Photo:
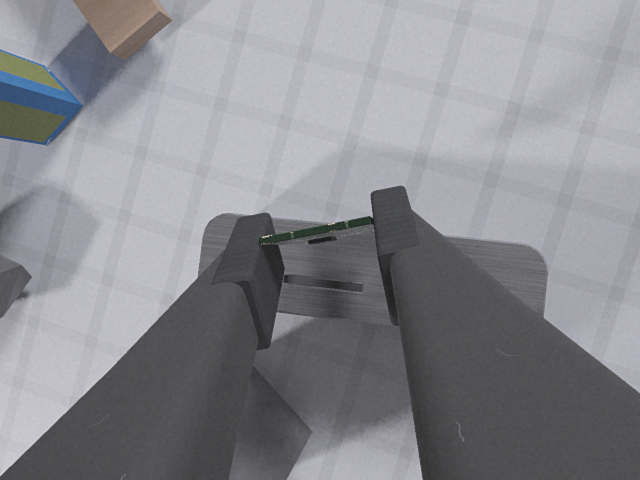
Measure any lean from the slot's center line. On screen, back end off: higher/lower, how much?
Lower, 3°

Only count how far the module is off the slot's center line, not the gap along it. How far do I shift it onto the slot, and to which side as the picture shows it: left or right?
6.8 mm to the left

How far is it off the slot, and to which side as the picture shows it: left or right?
6.8 mm to the right

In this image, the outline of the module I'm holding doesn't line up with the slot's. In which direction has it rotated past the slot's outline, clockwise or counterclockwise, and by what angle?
Counterclockwise, 17°.

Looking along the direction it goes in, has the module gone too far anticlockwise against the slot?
Yes

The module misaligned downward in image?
No
